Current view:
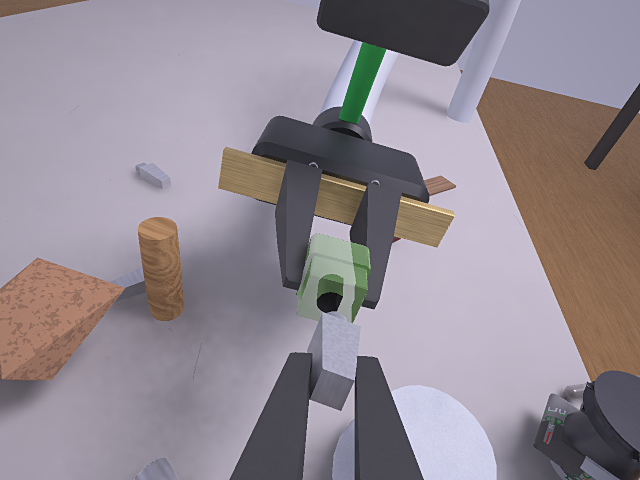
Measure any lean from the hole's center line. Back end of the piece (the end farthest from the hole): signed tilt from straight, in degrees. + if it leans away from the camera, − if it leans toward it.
-21.8°

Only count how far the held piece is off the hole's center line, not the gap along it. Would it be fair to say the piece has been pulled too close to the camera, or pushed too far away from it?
pushed

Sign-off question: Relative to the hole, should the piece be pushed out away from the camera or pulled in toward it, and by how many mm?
In toward the camera, 1 mm

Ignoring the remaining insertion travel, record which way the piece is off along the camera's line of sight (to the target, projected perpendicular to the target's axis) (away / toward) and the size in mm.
Away, 1 mm

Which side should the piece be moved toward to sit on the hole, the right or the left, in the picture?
left

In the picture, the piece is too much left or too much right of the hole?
Too much right
